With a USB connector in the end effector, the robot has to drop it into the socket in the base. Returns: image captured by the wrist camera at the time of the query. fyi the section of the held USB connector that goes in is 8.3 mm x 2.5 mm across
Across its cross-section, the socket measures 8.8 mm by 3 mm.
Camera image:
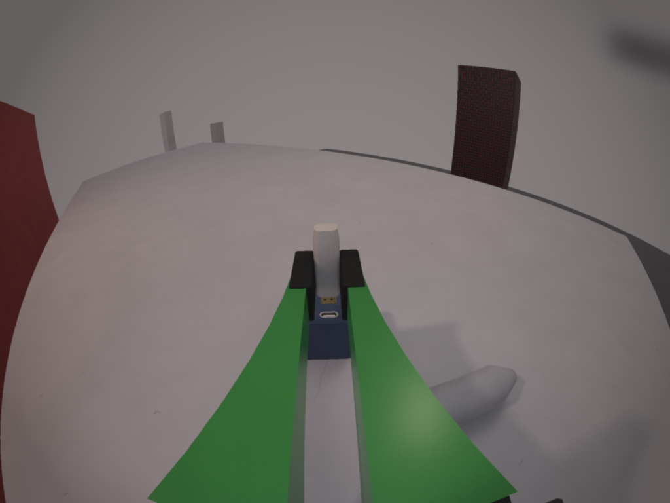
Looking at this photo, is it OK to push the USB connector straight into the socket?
Yes. It's lined up and straight, so push it straight in.
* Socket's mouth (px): [328, 314]
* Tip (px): [328, 302]
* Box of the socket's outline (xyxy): [321, 312, 336, 316]
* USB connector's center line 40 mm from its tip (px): [325, 235]
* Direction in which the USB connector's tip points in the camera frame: [0.02, 0.86, 0.51]
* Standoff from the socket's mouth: 9.2 mm
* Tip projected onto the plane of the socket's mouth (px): [329, 314]
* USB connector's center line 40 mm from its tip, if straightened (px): [325, 236]
